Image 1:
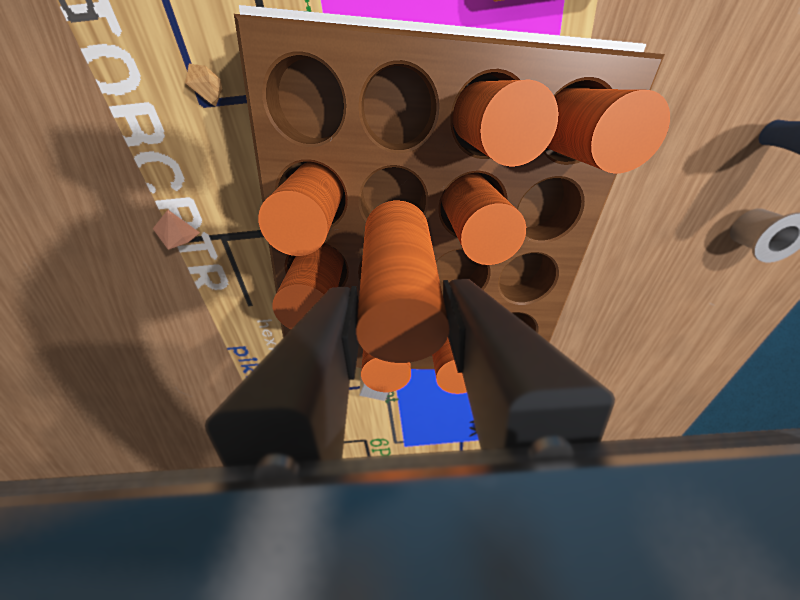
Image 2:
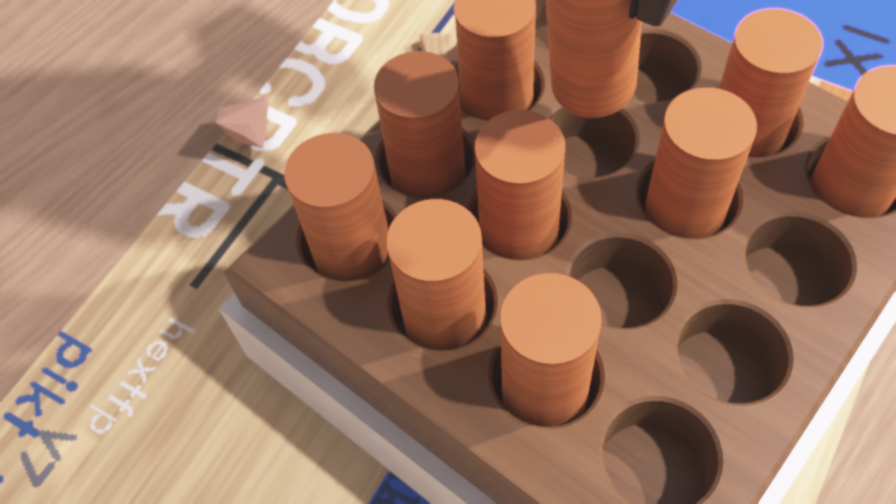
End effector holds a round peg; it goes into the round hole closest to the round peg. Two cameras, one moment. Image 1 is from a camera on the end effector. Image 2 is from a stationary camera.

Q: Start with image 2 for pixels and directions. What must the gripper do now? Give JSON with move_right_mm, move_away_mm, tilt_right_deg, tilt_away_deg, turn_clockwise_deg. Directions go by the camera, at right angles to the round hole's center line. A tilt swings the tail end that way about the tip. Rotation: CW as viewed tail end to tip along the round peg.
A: {"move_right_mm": 0.5, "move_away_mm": 2.3, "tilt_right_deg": 3, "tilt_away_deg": 7, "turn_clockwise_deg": 0}
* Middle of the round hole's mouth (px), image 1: (393, 202)
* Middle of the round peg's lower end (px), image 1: (396, 230)
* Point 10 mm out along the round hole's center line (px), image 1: (394, 209)
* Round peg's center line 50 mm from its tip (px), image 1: (402, 322)
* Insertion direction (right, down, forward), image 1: [-0.04, -0.54, 0.84]
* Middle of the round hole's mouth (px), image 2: (588, 136)
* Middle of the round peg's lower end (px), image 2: (593, 81)
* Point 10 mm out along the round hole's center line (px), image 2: (590, 116)
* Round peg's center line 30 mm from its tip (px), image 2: (594, 16)
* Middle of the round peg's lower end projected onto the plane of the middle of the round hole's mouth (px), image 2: (586, 142)
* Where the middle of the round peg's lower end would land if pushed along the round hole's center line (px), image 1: (394, 207)
